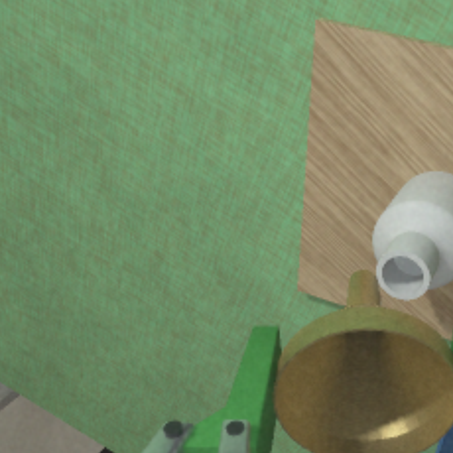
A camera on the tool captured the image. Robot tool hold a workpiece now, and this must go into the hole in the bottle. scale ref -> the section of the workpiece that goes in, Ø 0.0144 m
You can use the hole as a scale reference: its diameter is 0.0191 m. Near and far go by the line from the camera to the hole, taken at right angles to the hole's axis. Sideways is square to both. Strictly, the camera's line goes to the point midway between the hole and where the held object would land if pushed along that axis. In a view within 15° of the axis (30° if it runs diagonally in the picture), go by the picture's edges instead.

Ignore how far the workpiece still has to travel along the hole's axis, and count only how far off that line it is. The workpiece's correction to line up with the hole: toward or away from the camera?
Away
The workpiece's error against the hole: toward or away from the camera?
Toward
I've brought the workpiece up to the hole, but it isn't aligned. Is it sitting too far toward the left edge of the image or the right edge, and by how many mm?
The left edge, 12.5 mm
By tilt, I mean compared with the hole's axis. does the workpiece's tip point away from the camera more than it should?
yes
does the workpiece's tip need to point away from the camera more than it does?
no
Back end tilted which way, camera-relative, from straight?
Toward the camera.
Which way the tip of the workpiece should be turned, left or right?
It should be turned to the right.
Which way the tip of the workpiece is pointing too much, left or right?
It points too much to the left.
